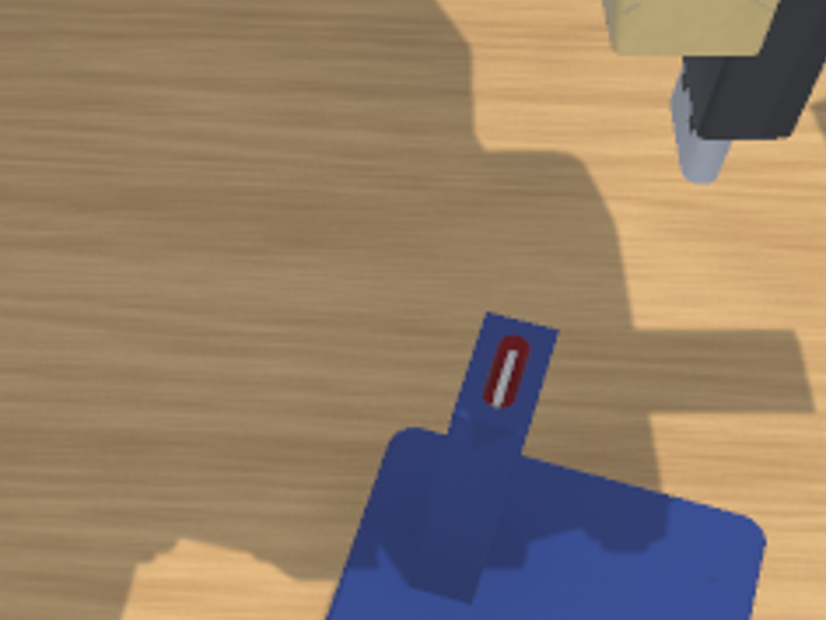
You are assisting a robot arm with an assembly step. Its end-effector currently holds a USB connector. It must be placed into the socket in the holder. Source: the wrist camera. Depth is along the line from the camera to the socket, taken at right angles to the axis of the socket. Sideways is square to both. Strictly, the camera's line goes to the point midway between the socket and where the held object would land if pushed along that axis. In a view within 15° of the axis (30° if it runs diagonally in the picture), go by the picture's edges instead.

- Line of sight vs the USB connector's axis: 47°

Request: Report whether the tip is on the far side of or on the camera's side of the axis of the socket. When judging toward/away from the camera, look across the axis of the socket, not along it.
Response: Camera's side

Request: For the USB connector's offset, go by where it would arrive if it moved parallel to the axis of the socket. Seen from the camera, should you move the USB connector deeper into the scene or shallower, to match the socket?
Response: Deeper
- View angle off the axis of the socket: 42°

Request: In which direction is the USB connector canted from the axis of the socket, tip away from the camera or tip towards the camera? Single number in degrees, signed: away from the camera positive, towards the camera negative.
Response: 4

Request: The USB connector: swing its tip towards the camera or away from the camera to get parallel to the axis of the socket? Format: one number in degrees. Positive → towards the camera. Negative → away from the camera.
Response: 4

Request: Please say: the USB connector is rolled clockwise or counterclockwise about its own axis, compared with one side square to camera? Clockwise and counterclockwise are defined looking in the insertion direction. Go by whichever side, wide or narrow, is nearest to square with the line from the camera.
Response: Counterclockwise
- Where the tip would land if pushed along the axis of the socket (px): (575, 446)
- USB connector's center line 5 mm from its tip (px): (715, 80)
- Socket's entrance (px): (506, 371)

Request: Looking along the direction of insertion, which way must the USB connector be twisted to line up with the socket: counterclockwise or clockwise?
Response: clockwise

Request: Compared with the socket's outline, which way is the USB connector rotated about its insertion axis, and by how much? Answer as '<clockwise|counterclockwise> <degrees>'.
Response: counterclockwise 19
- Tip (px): (692, 139)
